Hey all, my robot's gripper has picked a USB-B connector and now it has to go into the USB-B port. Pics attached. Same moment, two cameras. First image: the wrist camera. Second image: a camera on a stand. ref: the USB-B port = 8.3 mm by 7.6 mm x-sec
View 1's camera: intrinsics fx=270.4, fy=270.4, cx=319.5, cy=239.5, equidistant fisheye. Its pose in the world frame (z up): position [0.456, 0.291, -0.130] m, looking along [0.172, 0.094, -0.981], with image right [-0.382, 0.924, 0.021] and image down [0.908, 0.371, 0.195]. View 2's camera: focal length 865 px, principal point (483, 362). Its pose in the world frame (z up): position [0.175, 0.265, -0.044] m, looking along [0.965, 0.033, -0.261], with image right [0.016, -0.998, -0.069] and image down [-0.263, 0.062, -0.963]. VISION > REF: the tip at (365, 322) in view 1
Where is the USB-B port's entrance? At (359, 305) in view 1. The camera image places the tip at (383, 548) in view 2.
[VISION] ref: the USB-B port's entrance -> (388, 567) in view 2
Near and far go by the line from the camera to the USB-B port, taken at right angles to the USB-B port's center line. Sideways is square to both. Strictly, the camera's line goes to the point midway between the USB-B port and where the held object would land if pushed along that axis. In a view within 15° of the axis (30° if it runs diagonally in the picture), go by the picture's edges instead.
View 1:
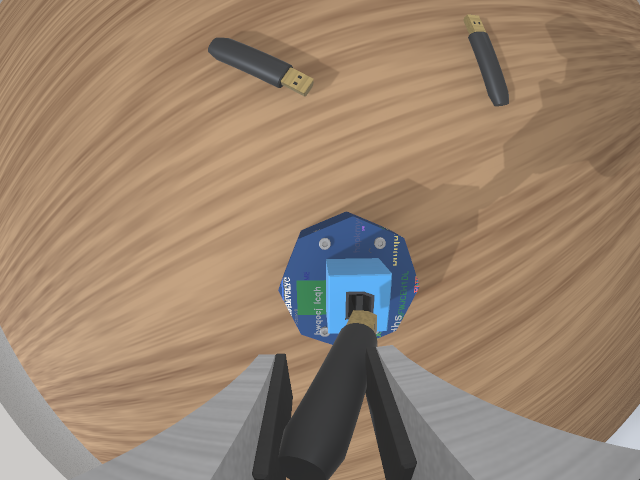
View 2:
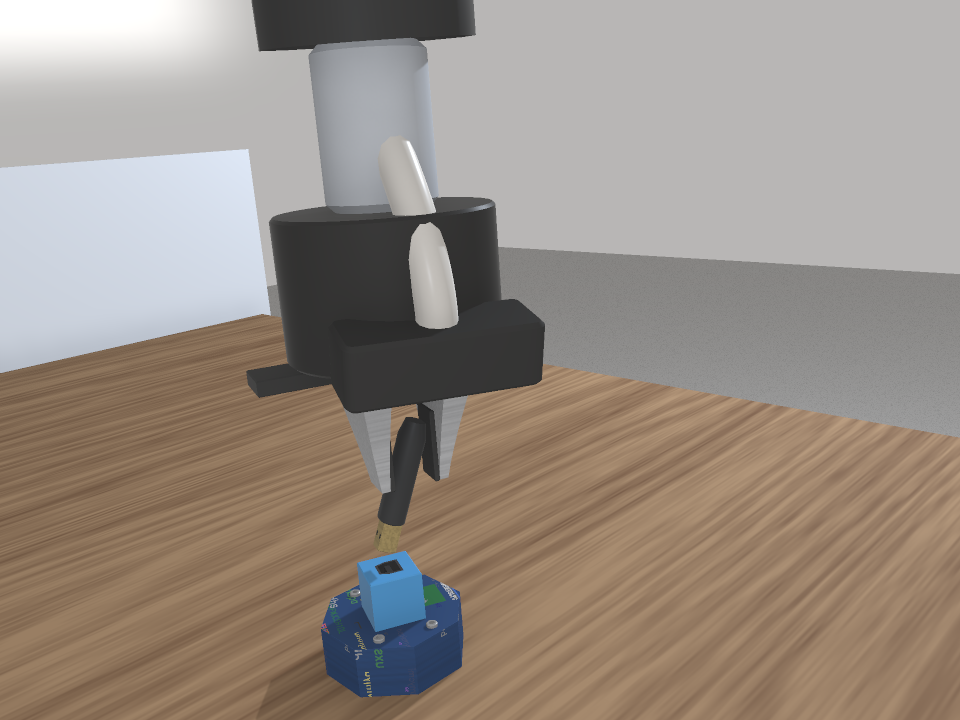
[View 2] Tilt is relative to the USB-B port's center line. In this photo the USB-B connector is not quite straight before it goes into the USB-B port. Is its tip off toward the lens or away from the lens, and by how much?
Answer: Toward the lens, 4°

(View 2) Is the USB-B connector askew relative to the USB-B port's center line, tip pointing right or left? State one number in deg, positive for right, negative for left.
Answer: -19

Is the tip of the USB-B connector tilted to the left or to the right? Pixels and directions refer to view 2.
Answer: The tip is tilted to the left.

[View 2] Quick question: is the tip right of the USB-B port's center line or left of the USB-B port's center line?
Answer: left

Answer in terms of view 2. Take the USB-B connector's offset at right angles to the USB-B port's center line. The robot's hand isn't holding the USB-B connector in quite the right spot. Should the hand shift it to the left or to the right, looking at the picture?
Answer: It should shift it to the right.

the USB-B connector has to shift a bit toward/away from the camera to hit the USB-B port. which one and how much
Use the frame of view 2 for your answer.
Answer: toward, 2 mm
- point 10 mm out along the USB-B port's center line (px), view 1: (365, 319)
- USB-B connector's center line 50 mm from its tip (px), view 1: (309, 455)
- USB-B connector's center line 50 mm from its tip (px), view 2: (413, 429)
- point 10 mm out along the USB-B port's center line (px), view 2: (386, 544)
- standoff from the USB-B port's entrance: 8 mm
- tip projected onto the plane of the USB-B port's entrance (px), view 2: (385, 565)
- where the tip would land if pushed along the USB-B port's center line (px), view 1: (361, 311)
